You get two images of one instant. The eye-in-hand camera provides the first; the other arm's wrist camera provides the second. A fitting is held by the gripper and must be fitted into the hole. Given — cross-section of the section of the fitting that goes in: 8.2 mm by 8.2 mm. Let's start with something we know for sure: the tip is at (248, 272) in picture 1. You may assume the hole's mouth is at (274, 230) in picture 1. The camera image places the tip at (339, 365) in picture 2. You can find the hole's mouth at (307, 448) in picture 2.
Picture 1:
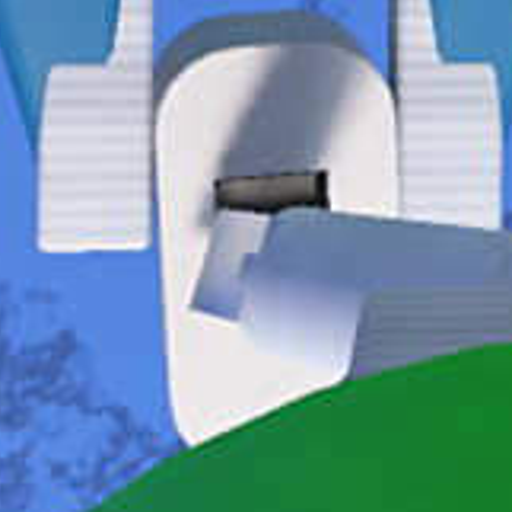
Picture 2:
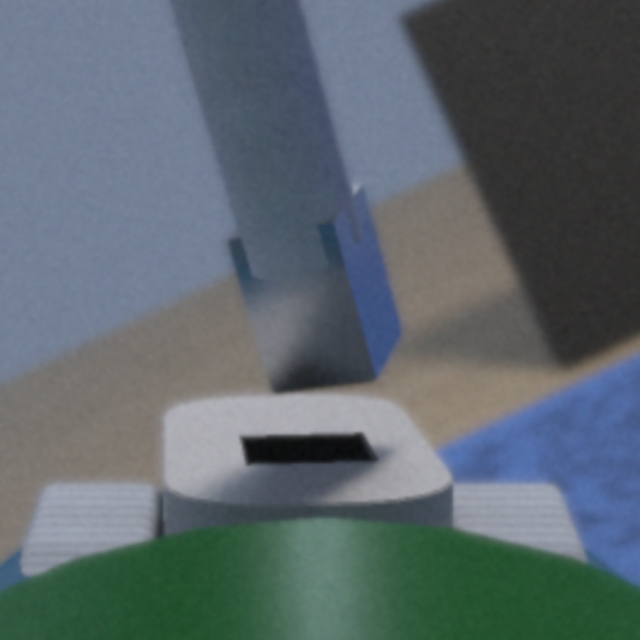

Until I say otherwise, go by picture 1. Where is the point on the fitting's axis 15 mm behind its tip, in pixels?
(314, 286)

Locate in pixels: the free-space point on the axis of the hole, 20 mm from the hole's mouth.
(296, 301)

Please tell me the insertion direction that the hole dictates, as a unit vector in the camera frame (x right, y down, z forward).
[-0.24, -0.13, 0.96]

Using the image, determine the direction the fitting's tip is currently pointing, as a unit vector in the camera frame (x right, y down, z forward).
[-0.48, 0.07, 0.88]

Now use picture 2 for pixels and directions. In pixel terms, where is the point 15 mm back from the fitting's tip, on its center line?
(286, 179)

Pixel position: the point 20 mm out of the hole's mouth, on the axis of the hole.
(304, 179)

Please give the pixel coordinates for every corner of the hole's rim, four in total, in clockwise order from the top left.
(243, 436), (360, 433), (375, 460), (249, 464)

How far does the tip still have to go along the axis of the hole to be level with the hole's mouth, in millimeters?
5.9 mm

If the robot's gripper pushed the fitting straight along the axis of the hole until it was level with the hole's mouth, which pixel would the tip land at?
(340, 442)

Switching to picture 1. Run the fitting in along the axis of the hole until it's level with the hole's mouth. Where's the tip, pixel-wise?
(243, 252)

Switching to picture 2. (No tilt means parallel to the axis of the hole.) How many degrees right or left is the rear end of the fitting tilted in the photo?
14° left.

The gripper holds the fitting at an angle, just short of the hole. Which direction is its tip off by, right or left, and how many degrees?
Right, 14 degrees

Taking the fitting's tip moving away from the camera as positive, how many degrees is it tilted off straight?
12°

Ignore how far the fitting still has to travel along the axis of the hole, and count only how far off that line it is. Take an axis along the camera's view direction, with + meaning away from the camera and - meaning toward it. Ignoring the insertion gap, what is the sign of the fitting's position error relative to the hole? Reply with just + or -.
+

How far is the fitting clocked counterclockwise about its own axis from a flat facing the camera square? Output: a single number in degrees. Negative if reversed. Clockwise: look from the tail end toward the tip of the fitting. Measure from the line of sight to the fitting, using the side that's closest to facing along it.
-22

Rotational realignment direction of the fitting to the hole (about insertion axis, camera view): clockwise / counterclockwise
counterclockwise

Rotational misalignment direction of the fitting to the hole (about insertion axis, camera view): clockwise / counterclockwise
clockwise
